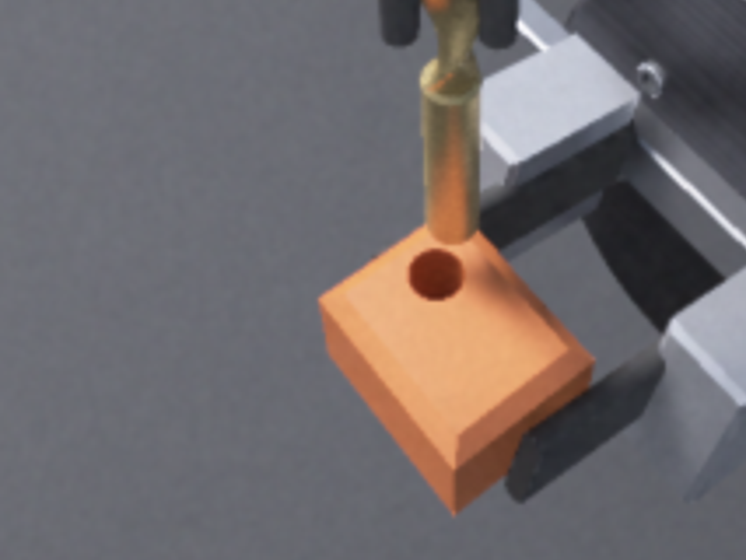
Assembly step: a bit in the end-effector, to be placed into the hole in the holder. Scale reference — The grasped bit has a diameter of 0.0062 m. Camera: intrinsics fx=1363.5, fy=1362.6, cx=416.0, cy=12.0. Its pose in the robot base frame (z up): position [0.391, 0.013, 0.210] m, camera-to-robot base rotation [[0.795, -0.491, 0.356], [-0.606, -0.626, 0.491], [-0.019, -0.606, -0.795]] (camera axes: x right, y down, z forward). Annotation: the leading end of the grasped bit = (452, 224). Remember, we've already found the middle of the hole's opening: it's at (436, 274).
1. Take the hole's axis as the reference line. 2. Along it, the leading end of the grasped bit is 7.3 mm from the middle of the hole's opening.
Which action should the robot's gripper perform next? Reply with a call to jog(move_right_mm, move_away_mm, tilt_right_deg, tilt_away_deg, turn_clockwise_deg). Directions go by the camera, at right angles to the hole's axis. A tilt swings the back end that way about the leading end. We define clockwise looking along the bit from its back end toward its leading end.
jog(-2.0, -2.8, 0, 0, 0)
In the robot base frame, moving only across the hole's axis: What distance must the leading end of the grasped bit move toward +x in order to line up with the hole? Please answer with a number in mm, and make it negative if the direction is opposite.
-3.3
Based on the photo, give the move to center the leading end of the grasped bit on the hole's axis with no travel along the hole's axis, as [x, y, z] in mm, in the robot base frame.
[-3.3, -1.0, 0.0]
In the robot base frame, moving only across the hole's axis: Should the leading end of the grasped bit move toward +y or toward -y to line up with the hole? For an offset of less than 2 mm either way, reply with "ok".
ok
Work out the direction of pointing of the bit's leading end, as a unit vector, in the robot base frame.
[0.00, -0.01, -1.00]
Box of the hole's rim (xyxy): [407, 248, 465, 301]
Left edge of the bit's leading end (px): (431, 224)
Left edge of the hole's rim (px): (407, 274)
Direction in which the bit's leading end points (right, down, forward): [0.02, 0.61, 0.79]
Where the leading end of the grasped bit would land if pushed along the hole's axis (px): (452, 253)
